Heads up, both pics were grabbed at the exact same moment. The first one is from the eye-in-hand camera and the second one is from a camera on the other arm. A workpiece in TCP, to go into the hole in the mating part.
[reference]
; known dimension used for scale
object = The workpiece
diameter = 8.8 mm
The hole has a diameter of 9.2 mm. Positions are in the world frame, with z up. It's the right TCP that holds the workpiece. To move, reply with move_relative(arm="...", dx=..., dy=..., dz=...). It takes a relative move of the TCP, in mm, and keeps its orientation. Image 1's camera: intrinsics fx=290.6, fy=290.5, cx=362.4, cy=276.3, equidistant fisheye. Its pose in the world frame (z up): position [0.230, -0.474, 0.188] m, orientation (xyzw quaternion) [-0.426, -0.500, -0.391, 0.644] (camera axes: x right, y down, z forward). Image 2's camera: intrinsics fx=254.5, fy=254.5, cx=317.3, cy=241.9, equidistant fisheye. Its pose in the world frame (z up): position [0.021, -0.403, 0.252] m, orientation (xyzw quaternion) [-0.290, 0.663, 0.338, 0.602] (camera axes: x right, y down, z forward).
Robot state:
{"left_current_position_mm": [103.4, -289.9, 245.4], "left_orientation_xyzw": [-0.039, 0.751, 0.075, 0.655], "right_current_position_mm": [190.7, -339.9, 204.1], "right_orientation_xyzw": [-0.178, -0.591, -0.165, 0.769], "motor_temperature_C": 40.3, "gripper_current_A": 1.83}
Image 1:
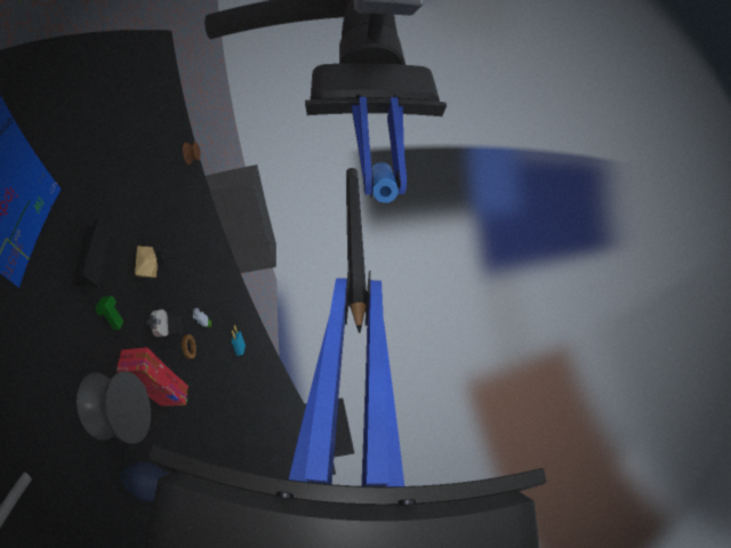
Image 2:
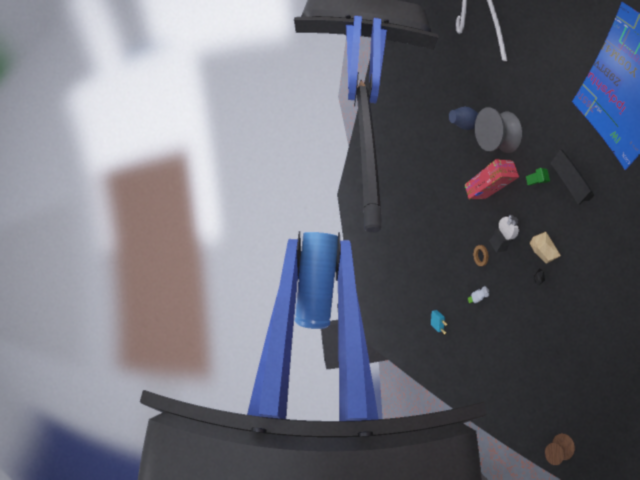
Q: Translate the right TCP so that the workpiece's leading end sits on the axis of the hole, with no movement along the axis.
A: move_relative(arm="right", dx=13.7, dy=12.2, dz=23.9)

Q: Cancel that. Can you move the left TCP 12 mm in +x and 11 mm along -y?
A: move_relative(arm="left", dx=12.0, dy=-11.0, dz=0.0)
